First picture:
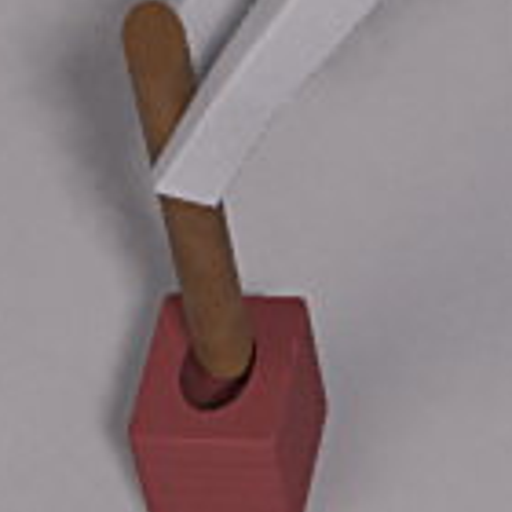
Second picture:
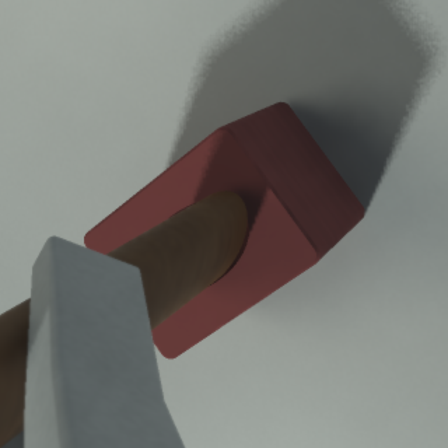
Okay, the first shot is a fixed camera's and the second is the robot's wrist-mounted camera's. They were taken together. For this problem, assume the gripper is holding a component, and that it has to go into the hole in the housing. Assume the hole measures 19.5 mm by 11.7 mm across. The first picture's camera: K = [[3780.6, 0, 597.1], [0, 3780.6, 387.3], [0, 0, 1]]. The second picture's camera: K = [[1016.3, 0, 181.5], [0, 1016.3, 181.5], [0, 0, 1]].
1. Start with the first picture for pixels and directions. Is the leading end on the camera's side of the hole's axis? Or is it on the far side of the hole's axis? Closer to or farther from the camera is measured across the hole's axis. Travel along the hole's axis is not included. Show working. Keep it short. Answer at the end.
The first picture: leading end at (222, 340), hole at (217, 365)
The second picture: leading end at (208, 241), hole at (194, 248)
Let g be the gap along the axis, d the offset away from the first picture's camera, and s the offset to the right in the first picture
s ≈ 1.6 mm
In the first picture it looks 3.7 mm out along the axis: 0.69 g + 0.72 d = 3.7
In the second picture it looks -2.1 mm out along the axis: 0.48 g - 0.81 d - 0.34 s = -2.1
Solving: g = 2.1 mm, d = 3.2 mm
Answer: far side
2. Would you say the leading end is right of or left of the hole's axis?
right
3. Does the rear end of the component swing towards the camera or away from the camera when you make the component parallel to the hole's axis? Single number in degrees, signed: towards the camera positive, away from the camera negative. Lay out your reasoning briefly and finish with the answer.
Leading end at (222, 340)
50 mm back along its center line: (170, 109)
If it were straight, that would be at (170, 109)
The difference has a component of 0.0 px away from the camera
At about 4.62 px/mm, that's 0.0 / 4.62 = 0.0 mm
Its rear end leans asin(0.0 / 50) = 0° that way
Answer: 0
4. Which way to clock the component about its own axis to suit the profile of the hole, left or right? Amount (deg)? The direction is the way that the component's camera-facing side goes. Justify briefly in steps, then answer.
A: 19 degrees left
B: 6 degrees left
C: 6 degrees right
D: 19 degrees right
Across its leading end, its midline runs from (193, 346) to (251, 333)
Matched to the hole, that would run from (193, 338) to (251, 341)
So it's rolled about 19° right
Answer: A
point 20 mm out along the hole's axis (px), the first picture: (197, 277)
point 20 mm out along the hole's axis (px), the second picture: (132, 289)
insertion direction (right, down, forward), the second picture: [0.41, -0.21, 0.89]
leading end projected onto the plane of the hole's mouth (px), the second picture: (213, 237)
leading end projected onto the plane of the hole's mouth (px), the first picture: (224, 348)
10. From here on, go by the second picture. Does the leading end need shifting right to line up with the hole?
no
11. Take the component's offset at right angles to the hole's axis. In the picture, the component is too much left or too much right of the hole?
Too much right
